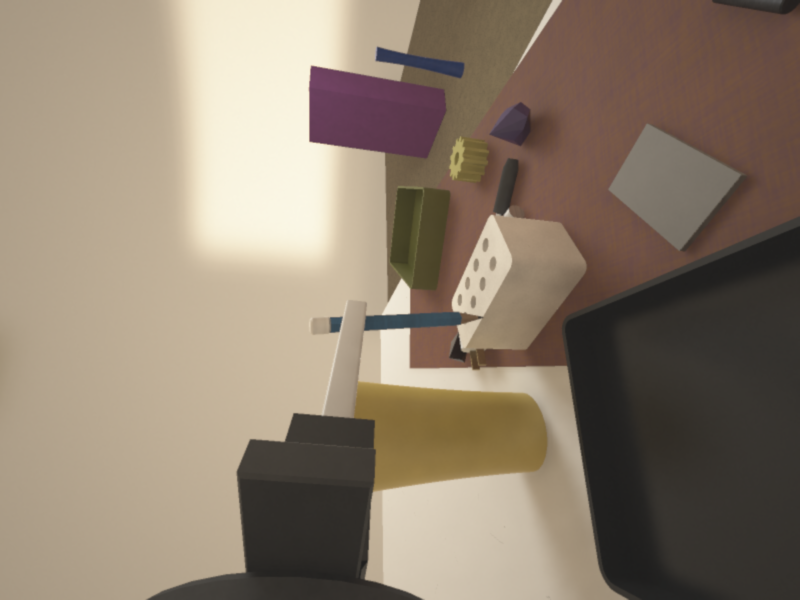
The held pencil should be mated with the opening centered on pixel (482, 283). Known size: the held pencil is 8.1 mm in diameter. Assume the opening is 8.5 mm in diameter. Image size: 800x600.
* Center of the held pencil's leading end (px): (482, 317)
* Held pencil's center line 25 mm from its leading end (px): (441, 319)
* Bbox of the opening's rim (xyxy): [479, 276, 485, 290]
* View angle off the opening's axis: 65 degrees
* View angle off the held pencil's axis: 58 degrees
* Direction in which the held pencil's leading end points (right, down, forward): [0.94, -0.03, 0.34]
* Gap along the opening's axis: 7.8 mm
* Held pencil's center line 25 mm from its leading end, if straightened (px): (439, 315)
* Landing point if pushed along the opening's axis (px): (496, 317)
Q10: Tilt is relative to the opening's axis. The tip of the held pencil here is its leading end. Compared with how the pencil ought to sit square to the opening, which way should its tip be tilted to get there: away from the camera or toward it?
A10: Toward it
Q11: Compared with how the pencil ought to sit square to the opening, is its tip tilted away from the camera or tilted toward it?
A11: Away from the camera
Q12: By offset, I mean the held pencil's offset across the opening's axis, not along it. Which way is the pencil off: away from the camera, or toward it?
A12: toward
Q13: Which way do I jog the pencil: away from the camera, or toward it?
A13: away
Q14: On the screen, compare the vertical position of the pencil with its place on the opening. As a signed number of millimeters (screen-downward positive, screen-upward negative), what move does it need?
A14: -19.0 mm
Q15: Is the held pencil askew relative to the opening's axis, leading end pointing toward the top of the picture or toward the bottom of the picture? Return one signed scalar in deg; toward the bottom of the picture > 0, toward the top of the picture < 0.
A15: -4
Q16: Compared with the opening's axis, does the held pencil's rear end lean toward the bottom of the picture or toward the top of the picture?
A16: Down
